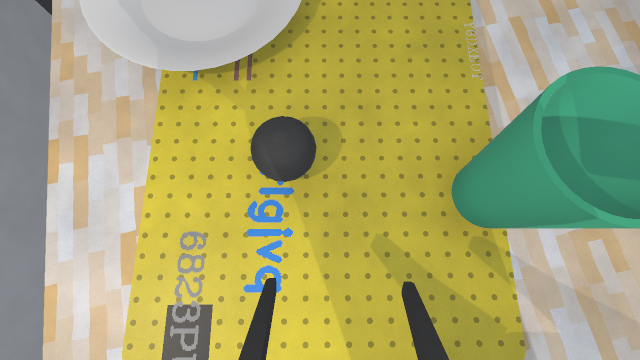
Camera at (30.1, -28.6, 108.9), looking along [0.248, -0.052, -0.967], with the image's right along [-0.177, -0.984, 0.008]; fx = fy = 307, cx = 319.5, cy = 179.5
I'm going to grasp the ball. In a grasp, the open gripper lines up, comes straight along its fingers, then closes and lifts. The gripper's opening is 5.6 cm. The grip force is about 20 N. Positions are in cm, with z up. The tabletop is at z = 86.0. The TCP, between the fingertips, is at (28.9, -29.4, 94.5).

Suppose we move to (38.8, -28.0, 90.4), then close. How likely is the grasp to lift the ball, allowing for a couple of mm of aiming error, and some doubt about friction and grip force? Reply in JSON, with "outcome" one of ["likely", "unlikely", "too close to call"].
{"outcome": "unlikely"}

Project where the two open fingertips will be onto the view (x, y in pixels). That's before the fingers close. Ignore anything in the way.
(241, 124) and (328, 126)

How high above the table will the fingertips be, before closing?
4.4 cm

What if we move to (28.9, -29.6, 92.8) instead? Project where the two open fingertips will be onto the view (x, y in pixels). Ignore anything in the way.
(284, 280) and (397, 283)

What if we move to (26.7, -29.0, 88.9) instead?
(287, 314) and (380, 317)
